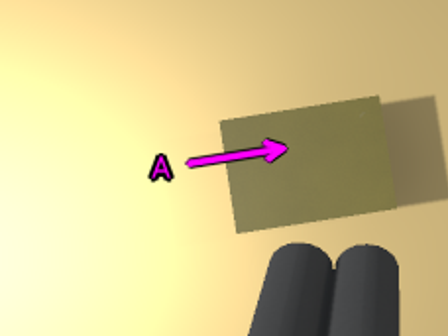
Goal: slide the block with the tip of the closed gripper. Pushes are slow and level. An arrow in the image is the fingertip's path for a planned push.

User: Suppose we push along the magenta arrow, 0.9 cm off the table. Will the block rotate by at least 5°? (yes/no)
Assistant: yes

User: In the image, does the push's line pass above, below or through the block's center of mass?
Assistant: Above it

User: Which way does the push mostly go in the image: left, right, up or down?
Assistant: right

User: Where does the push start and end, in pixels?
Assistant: From [189, 163] to [282, 148]
